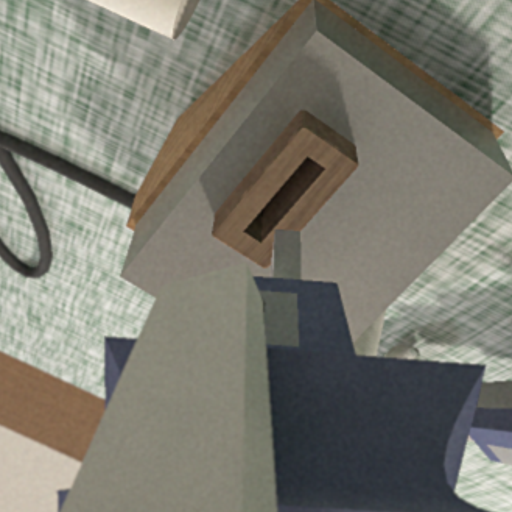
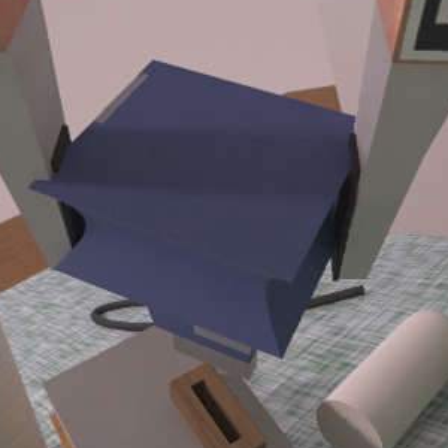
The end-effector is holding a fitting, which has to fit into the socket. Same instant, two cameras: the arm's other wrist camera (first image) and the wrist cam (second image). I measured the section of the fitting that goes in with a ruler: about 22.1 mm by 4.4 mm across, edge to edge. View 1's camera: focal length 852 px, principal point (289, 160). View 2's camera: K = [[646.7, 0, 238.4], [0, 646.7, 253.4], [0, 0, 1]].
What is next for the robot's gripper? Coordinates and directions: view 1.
Twist the fitting 32° clockwise, as seen from its rear end. Then push it straight in.
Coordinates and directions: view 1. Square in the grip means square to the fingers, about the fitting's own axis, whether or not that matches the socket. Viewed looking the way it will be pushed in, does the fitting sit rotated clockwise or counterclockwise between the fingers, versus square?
clockwise
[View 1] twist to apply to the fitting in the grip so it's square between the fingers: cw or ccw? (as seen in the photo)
ccw
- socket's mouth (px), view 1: (283, 200)
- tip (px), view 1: (281, 280)
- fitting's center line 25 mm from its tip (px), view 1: (280, 374)
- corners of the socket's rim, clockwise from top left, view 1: (307, 156), (325, 168), (261, 243), (242, 231)
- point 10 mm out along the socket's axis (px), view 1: (283, 225)
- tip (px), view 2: (215, 359)
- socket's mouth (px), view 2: (216, 410)
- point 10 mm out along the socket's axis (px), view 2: (215, 394)
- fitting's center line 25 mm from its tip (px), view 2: (214, 303)
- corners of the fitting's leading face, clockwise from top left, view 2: (183, 339), (254, 367), (248, 380), (176, 351)
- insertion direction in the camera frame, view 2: [-0.02, 0.65, 0.76]
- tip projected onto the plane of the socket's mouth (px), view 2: (216, 410)
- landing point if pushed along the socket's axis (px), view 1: (283, 200)
